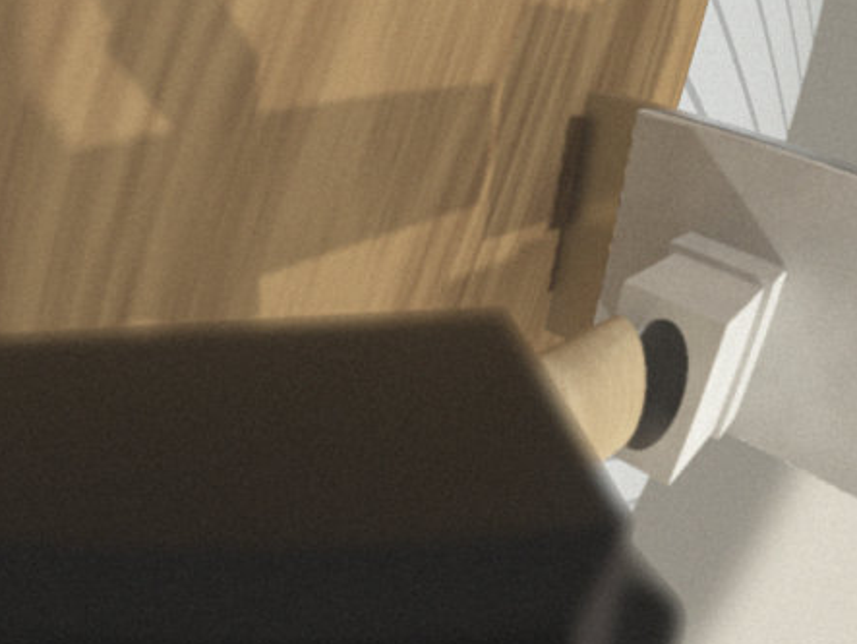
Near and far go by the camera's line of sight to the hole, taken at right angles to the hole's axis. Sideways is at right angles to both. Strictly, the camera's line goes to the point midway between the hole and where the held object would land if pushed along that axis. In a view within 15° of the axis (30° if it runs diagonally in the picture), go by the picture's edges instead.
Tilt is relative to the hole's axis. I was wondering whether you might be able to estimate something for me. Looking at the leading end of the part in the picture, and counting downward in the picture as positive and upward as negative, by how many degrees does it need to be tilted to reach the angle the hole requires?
-3°

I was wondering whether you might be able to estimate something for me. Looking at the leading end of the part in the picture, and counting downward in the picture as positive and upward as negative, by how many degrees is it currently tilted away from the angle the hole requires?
+3°

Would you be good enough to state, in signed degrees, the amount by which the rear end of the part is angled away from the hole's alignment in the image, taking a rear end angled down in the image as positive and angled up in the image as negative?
-3°

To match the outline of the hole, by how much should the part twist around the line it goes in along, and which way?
Clockwise, 11°.

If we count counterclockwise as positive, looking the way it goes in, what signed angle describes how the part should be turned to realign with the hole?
-11°

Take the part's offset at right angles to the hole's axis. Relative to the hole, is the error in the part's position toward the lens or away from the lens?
Away from the lens

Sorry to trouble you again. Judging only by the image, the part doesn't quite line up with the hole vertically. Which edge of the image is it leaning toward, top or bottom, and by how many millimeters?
Top, 5 mm
